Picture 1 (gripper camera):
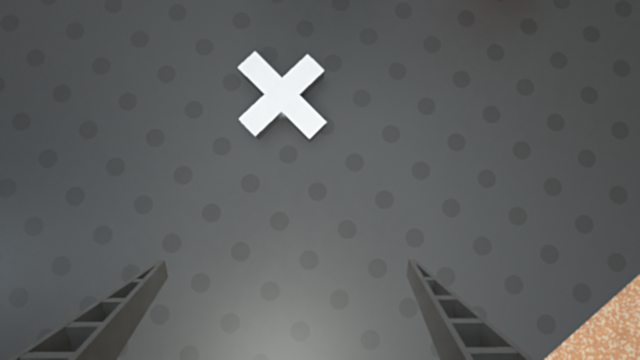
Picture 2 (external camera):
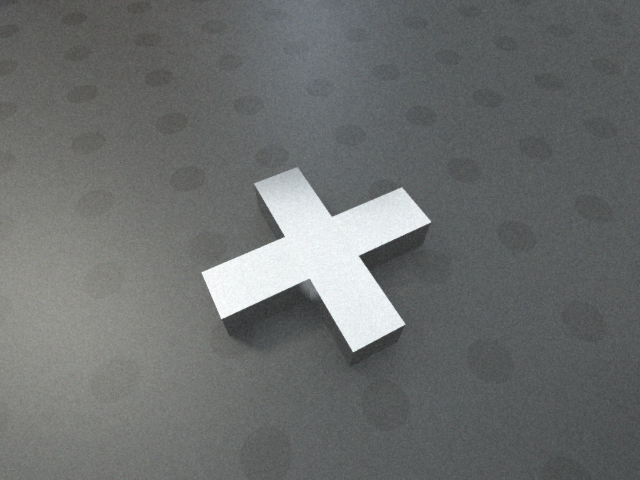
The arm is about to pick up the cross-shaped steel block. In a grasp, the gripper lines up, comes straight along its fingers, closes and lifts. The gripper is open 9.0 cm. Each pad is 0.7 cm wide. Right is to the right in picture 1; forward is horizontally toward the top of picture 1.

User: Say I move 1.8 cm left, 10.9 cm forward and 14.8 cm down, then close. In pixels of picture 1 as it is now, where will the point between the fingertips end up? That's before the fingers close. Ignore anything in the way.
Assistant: (283, 110)

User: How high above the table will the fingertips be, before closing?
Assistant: 0.9 cm

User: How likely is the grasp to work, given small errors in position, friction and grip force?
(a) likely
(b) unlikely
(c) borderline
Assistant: c

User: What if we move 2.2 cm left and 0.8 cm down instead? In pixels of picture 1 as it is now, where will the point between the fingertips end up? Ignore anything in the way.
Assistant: (233, 264)

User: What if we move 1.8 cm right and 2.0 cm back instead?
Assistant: (335, 321)
